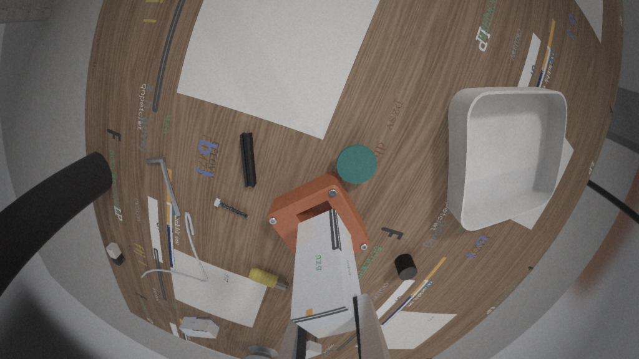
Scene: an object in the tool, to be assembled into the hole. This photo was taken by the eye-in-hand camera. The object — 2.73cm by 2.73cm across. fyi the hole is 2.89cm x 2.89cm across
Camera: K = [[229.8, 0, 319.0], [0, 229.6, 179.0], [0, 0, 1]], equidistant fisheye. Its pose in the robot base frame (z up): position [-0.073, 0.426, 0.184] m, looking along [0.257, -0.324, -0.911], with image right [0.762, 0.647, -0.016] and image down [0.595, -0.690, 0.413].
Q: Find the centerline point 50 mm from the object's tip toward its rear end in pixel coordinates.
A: [328, 288]
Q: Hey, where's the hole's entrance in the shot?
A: [320, 221]
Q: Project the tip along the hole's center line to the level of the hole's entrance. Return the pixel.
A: [324, 210]
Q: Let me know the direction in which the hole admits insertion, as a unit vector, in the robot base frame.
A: [0.00, 0.00, -1.00]
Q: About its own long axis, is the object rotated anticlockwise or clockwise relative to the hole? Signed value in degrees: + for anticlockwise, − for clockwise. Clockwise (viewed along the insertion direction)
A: -0.6
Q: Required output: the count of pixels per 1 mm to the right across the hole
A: 1.2
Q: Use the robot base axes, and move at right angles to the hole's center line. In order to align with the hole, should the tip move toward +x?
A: Yes
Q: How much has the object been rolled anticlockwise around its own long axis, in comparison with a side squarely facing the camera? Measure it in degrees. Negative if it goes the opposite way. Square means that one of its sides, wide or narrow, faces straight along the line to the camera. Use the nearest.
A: +24.8
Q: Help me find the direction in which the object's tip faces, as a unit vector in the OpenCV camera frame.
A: [-0.02, -0.48, 0.88]
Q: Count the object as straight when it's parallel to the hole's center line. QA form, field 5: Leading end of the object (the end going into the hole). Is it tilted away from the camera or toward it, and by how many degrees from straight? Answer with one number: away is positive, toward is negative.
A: -4.2°
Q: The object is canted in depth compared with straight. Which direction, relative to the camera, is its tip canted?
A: Toward the camera
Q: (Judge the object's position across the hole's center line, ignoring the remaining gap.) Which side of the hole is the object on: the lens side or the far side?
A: the lens side
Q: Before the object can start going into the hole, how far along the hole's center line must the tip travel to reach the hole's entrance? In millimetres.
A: 25 mm
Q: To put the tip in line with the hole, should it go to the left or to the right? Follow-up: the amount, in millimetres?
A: Left, 4 mm
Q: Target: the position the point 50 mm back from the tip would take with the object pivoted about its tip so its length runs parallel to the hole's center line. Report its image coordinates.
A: [325, 284]
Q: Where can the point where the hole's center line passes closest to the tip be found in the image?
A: [319, 240]
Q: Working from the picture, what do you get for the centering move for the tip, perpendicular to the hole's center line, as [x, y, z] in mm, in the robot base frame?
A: [3.6, -10.2, 0.0]
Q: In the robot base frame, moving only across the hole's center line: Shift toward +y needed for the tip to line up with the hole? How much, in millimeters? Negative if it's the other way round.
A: -10
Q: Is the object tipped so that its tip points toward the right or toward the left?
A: Its tip points toward the left.
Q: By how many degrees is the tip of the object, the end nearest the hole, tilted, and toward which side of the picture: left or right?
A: 1.8° to the left
